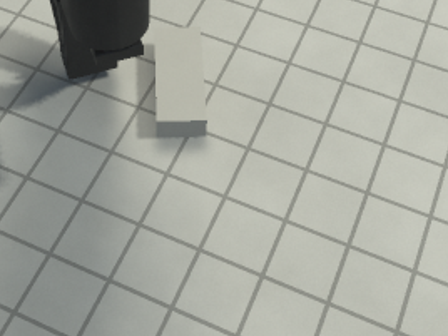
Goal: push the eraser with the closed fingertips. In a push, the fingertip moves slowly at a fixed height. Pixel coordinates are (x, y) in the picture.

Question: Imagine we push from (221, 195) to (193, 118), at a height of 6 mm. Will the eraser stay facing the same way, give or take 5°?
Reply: Yes
